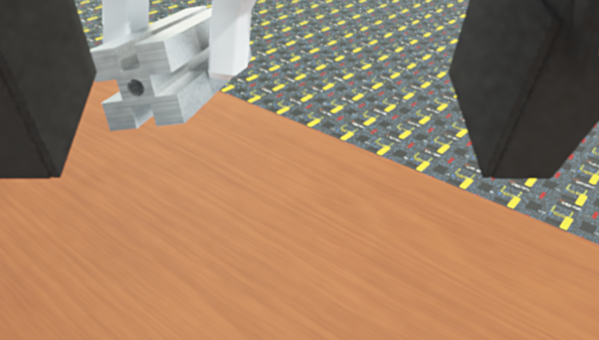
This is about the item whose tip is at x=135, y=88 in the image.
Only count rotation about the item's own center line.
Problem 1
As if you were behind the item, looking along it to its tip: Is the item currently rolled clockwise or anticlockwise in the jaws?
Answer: Clockwise
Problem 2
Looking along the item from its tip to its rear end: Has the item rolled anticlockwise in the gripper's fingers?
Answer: Yes
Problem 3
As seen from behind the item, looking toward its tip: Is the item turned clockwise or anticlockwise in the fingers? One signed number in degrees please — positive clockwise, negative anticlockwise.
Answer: 15
